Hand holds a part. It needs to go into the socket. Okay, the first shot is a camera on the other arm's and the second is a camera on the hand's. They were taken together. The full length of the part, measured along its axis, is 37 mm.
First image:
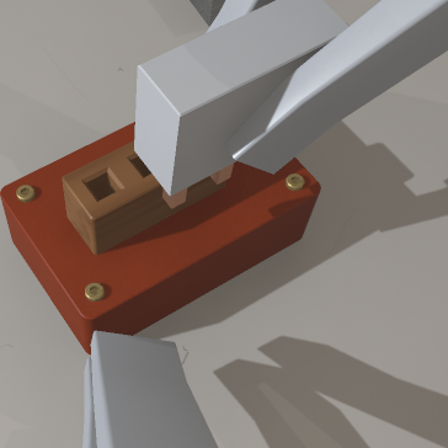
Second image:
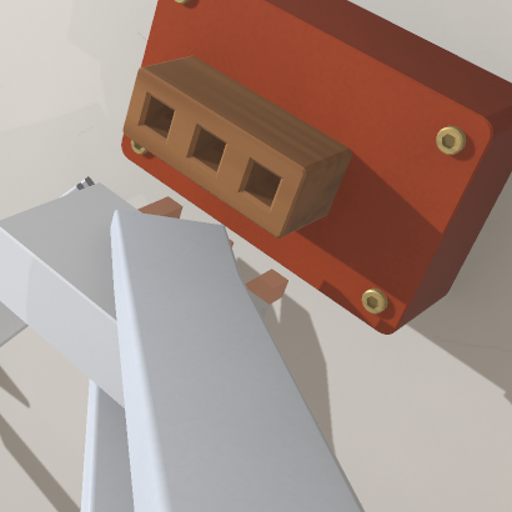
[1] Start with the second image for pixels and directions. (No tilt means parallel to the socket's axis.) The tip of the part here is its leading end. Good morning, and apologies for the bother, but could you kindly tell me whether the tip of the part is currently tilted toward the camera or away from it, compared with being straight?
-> Toward
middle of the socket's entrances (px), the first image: (148,161)
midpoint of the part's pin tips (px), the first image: (219,175)
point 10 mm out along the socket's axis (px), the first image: (149,130)
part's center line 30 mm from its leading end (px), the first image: (240,75)
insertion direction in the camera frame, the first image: [0.01, 0.43, 0.90]
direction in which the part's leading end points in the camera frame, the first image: [-0.01, 0.40, 0.91]
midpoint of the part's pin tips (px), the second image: (223,244)
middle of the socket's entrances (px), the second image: (206,150)
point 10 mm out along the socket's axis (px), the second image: (169,163)
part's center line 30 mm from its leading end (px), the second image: (101,306)
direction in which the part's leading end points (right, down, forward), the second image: [0.67, -0.31, 0.68]
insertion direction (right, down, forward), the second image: [0.66, -0.28, 0.70]
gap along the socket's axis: 1.8 mm
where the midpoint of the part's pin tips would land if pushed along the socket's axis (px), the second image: (229,242)
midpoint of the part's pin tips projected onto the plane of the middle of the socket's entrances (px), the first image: (218,180)
